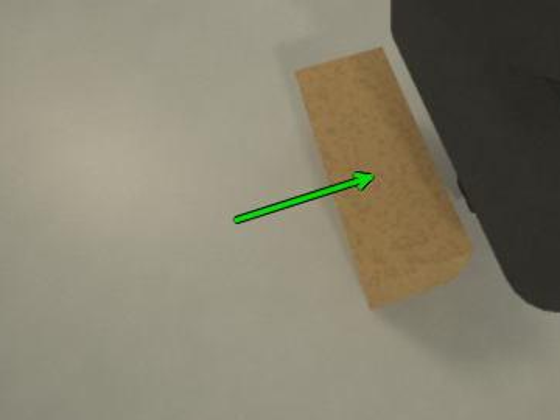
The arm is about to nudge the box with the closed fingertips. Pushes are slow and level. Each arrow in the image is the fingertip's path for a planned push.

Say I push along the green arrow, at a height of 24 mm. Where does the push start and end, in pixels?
From [236, 220] to [369, 177]

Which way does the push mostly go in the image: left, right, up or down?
right

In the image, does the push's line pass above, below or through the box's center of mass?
Through it

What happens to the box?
It slides along with almost no turn.
